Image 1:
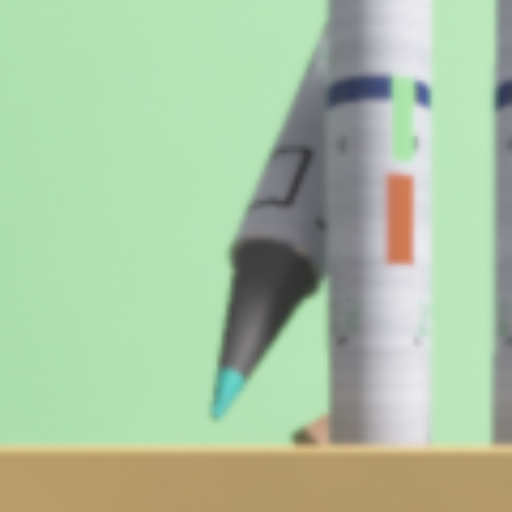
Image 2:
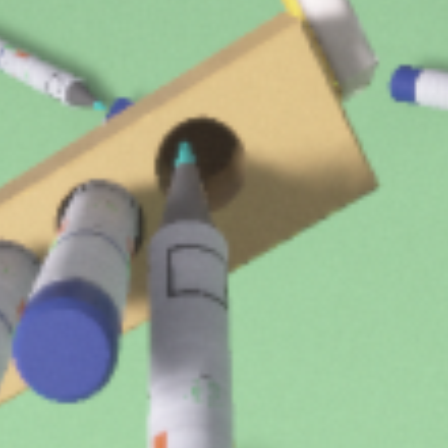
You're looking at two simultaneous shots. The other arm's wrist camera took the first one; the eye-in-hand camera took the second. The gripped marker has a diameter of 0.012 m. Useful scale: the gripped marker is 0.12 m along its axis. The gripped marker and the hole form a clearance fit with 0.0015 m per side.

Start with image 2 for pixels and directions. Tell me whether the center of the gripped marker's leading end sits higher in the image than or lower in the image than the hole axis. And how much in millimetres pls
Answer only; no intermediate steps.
higher, 4 mm
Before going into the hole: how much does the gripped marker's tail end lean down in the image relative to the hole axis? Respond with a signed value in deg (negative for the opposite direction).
35
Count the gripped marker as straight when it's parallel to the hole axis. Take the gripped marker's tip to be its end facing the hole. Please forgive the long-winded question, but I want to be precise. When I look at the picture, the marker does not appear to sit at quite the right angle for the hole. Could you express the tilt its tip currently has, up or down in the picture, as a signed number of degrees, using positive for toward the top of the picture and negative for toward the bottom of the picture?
+35°
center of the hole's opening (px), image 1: (215, 447)
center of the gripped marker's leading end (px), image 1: (215, 417)
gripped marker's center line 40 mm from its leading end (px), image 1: (316, 164)
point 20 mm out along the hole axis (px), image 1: (213, 274)
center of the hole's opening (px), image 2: (201, 166)
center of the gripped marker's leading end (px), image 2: (185, 145)
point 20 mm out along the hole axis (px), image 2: (203, 184)
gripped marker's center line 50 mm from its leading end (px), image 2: (190, 394)
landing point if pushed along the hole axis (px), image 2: (185, 143)
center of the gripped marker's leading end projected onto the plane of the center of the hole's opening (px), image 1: (215, 446)
